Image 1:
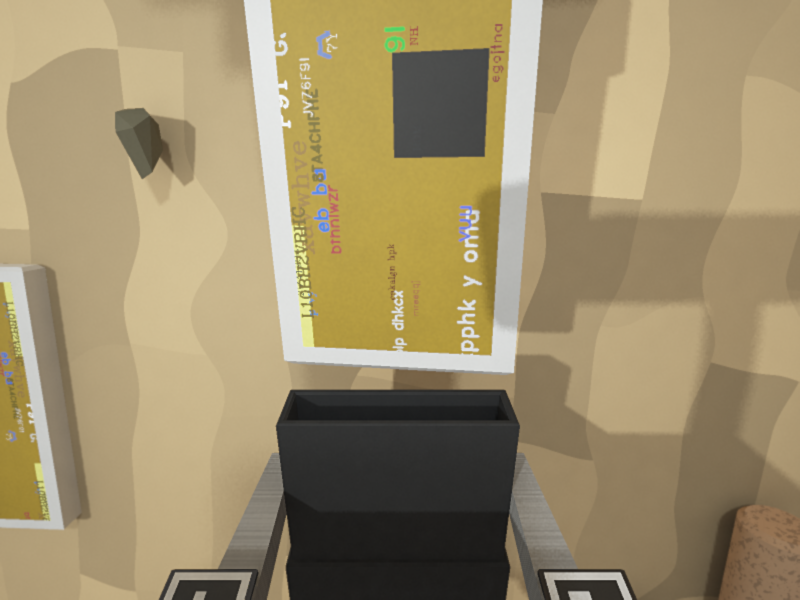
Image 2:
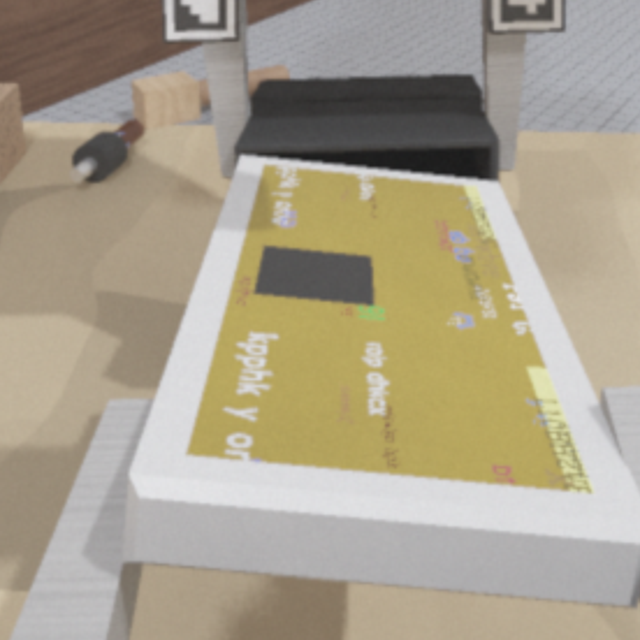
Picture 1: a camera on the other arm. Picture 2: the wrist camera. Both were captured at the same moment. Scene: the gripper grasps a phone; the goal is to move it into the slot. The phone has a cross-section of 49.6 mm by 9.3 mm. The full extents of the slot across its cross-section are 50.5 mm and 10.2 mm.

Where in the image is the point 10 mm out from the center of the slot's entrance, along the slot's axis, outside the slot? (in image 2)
[367, 189]
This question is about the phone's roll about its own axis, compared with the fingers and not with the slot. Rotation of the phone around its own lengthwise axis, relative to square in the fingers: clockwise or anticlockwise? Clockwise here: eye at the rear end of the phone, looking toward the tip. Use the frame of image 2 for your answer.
clockwise
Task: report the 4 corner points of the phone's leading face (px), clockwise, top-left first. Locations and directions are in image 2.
[248, 160], [489, 186], [485, 218], [244, 193]
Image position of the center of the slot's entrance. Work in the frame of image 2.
[367, 175]
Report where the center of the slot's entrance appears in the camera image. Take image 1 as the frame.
[397, 405]
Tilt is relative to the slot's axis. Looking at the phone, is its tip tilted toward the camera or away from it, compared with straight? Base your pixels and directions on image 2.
toward
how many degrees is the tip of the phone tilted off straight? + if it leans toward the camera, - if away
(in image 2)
+3°
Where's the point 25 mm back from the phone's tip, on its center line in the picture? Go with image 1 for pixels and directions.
[396, 253]
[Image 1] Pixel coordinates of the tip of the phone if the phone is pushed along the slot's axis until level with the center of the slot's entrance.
[398, 406]
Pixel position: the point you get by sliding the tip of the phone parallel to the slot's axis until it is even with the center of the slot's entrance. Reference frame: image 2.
[367, 173]
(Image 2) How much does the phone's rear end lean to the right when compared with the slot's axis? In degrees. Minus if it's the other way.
1
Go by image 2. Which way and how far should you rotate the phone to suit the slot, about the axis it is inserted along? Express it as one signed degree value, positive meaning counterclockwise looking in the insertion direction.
+8°
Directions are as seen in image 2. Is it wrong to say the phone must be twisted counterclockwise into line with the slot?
No
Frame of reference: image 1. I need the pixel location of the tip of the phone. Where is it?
[398, 361]
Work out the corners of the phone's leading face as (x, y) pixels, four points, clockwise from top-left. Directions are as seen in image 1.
[303, 350], [503, 360], [506, 375], [293, 363]
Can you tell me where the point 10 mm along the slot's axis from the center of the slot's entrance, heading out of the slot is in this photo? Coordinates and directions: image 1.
[397, 368]
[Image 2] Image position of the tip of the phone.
[367, 189]
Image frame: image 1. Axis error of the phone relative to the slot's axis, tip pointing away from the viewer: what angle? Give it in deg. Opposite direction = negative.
-3
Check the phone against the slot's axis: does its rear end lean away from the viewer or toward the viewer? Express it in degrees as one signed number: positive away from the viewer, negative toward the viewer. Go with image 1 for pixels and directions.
3
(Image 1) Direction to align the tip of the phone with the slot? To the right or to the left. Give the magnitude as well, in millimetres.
0.0 mm
